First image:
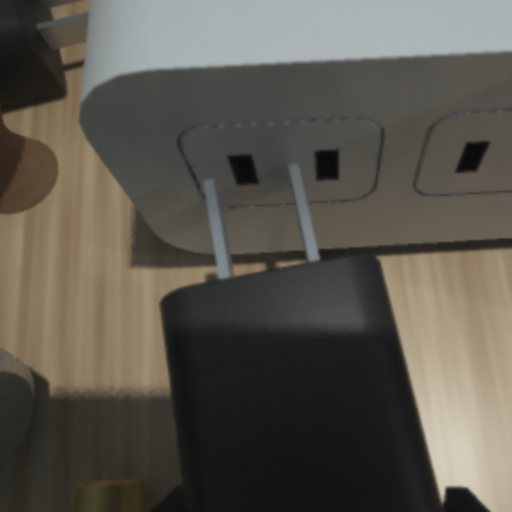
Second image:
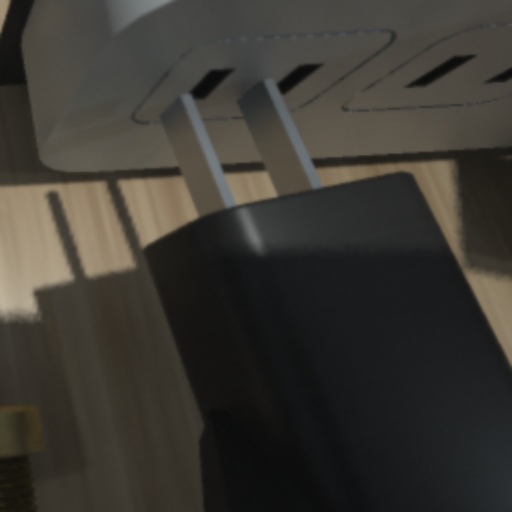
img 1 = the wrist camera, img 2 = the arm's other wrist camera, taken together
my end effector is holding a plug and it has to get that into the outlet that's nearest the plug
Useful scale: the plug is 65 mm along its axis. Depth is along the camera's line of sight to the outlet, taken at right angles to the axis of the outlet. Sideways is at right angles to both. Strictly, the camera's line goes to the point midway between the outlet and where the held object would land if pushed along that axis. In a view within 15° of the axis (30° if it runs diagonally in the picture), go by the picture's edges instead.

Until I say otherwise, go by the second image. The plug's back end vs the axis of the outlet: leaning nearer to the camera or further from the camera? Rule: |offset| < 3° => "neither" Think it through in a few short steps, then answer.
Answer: If it were straight, the plug would be seen about 66° from end-on
It's seen about 72° from end-on
Its back end leans 72 - 66 = 6° further from the camera, so its tip points nearer to the camera
Final answer: further

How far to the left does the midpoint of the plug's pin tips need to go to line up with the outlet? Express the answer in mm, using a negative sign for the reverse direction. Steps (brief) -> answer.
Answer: Tip at x=213, y=95, outlet at x=249, y=82
Gap along the axis ≈ 1.2 mm
Pushed straight in, it lands at x=211, y=88
Its miss has a component of 38.1 px to the left
Scale that way ≈ 8.04 px/mm
Offset = 38.1 / 8.04 = 4.7 mm
Final answer: -4.7

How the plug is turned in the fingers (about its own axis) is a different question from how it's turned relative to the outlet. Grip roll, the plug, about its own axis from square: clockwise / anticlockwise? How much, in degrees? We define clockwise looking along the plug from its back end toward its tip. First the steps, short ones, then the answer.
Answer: Across its tip, its midline runs from x=168, y=104 to x=257, y=87
Square in the fingers, that would run from x=168, y=104 to x=257, y=87
So it's rolled about 0°
Final answer: 0°

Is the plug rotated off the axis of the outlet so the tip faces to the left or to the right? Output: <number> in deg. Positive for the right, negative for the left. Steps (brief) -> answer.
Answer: Tip at x=213, y=95
50 mm back along its center line: x=364, y=450
If it were straight, that would be at x=314, y=460
The difference has a component of 52.7 px to the right
At about 10.15 px/mm, that's 52.7 / 10.15 = 5.2 mm
Its back end leans asin(5.2 / 50) = 6° that way, so its tip points to the left
Final answer: -6

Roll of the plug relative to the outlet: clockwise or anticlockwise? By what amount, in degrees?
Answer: 1° clockwise
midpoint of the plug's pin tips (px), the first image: x=253, y=180
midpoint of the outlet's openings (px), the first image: x=285, y=168
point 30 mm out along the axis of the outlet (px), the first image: x=293, y=361
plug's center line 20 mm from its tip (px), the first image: x=276, y=302
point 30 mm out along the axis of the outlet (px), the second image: x=310, y=283
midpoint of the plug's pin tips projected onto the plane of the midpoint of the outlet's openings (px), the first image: x=253, y=173

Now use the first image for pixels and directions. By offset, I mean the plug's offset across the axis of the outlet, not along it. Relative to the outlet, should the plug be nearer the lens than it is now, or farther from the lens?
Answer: Nearer
